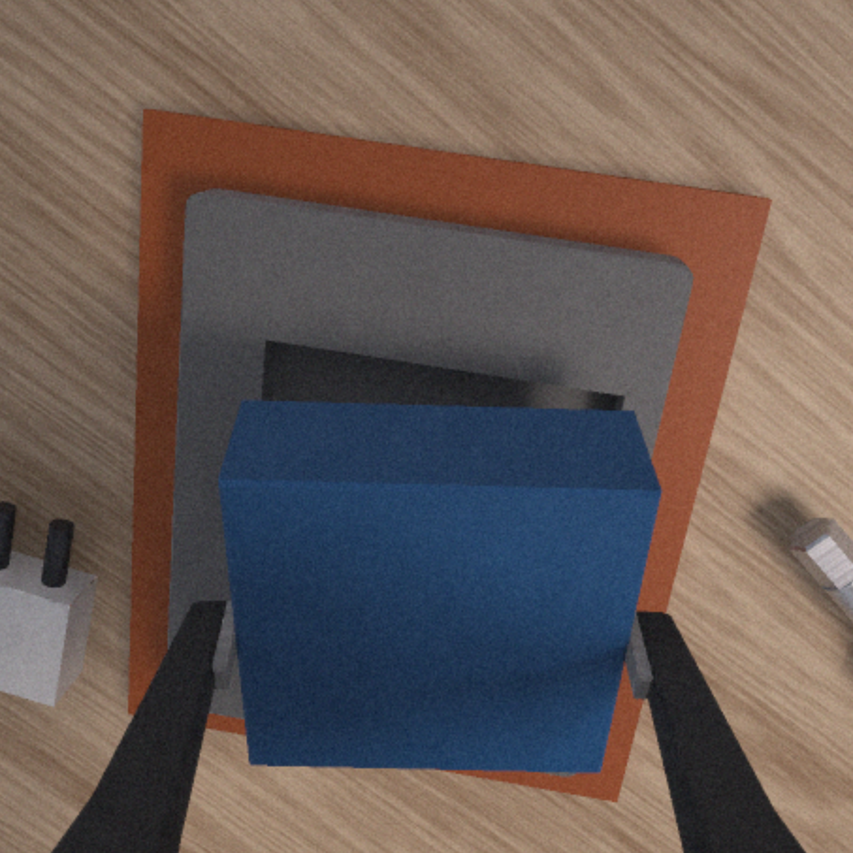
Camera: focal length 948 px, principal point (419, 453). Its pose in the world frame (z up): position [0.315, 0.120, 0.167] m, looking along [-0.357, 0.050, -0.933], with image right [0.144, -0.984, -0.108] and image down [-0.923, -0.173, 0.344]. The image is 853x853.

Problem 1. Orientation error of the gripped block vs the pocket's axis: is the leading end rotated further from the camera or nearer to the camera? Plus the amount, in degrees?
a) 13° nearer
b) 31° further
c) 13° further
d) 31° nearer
a
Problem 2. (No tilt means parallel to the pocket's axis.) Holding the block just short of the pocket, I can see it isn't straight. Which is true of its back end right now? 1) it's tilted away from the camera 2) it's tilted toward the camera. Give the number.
1
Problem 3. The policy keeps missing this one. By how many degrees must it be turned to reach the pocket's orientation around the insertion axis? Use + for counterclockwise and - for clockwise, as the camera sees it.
-5°
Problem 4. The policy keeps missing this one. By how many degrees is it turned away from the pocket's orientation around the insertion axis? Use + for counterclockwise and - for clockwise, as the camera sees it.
5°
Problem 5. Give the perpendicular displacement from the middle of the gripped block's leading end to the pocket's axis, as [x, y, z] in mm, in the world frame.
[-1.7, 2.9, 0.0]
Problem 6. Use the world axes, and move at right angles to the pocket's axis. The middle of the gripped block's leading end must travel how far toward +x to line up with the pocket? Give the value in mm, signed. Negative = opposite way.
-1.7
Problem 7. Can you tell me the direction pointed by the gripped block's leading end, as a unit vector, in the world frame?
[0.23, 0.14, -0.96]
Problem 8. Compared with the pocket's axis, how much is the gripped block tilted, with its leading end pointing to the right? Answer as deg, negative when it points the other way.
-9
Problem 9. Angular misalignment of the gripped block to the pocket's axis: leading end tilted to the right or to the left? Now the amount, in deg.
left, 9°
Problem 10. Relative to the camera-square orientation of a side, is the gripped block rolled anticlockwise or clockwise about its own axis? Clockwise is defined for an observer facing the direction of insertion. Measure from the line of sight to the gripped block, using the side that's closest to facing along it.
clockwise
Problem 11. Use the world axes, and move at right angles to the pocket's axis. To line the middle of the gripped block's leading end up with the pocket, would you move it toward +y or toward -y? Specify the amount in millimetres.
+y, 2.9 mm
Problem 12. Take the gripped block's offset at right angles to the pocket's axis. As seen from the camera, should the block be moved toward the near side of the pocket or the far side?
far
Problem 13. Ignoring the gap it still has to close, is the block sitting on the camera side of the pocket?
Yes
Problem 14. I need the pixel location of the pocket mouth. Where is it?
(419, 530)
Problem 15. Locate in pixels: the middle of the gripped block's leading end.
(431, 552)
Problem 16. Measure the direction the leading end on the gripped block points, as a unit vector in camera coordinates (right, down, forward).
[0.00, -0.56, 0.83]
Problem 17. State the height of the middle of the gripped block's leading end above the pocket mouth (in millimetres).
11.2 mm
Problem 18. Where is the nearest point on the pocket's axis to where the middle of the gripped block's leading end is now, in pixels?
(412, 558)
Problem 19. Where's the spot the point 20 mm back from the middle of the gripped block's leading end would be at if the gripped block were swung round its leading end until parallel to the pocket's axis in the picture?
(418, 612)
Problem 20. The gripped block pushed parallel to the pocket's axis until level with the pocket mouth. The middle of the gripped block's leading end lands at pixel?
(437, 525)
